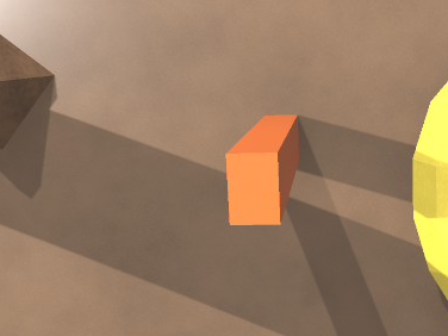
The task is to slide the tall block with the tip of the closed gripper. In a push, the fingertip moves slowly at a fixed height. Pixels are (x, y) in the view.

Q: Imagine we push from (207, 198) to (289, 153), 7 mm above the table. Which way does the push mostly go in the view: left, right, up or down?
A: right

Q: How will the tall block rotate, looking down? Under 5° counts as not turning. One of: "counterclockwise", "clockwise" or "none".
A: counterclockwise
